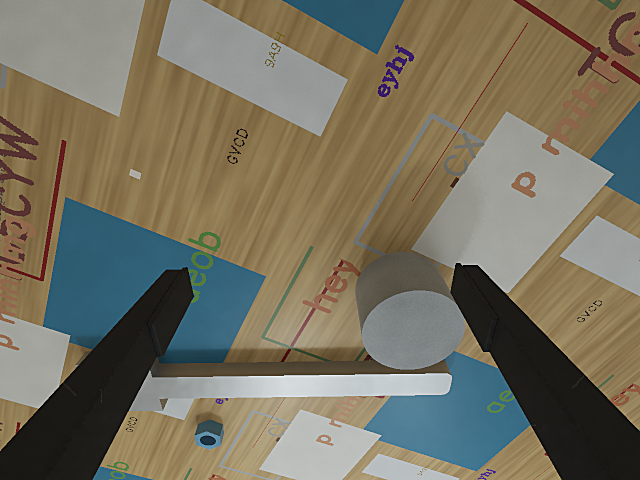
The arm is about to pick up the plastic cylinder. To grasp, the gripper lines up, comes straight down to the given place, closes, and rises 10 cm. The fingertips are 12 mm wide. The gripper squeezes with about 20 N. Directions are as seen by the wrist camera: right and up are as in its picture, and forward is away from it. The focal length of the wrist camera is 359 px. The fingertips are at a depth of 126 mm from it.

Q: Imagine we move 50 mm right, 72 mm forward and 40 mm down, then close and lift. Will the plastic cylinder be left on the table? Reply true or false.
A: false

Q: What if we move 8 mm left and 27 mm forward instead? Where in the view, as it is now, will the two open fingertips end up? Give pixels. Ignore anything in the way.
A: (194, 274) and (409, 271)

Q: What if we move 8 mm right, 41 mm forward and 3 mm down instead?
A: (238, 277) and (436, 274)

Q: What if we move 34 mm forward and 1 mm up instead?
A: (218, 271) and (424, 268)

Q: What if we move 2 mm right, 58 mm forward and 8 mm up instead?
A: (234, 252) and (414, 249)
